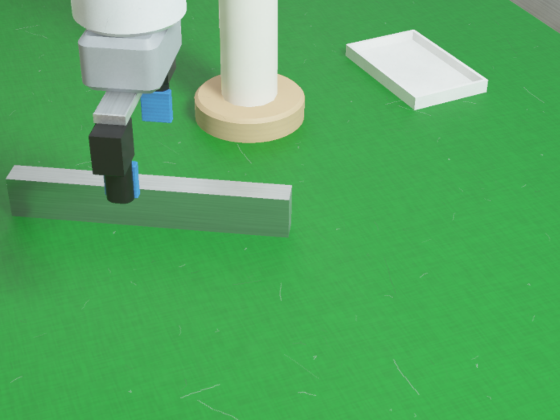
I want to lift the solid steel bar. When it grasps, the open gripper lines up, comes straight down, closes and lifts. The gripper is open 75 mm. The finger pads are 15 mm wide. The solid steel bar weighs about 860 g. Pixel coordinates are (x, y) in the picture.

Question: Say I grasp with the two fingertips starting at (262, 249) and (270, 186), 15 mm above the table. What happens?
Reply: It swings in the fingers, since they grip too far from its center of mass.
